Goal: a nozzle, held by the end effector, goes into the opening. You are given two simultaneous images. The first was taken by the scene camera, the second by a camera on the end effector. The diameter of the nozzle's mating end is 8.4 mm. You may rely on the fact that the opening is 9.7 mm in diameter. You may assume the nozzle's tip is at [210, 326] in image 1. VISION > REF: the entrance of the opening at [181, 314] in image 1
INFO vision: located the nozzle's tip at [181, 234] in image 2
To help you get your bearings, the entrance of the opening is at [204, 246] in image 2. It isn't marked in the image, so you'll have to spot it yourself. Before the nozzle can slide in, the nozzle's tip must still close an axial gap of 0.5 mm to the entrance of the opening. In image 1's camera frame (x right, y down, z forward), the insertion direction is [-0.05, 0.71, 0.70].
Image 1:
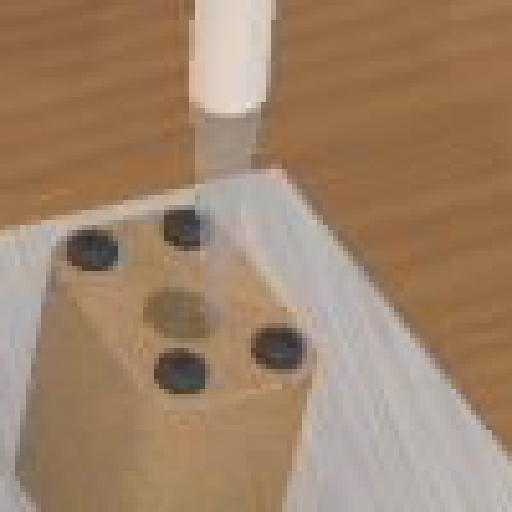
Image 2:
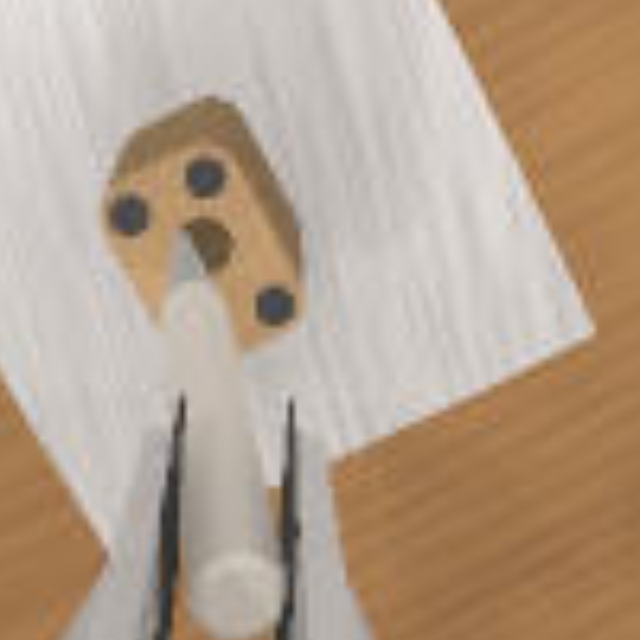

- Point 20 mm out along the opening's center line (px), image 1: [205, 193]
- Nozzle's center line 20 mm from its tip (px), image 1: [219, 203]
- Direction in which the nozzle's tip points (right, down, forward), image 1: [0.05, 0.73, 0.69]
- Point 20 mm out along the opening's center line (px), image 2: [198, 285]
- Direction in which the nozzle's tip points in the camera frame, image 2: [-0.05, -0.23, 0.97]
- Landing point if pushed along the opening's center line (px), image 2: [181, 233]
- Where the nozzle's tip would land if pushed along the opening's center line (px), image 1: [210, 328]
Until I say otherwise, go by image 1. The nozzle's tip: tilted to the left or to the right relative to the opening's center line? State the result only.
Right
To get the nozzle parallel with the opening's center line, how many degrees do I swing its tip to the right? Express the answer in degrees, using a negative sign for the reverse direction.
-5.8
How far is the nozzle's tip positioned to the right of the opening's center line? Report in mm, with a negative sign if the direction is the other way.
3.9
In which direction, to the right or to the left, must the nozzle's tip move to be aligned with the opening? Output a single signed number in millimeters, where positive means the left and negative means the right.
3.9
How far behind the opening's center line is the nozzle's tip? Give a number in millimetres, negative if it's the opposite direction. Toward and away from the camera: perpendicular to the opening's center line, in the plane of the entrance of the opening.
-1.6
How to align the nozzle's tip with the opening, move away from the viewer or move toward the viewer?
Away
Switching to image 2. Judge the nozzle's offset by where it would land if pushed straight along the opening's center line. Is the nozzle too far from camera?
No
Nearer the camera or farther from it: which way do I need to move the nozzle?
Farther from it.
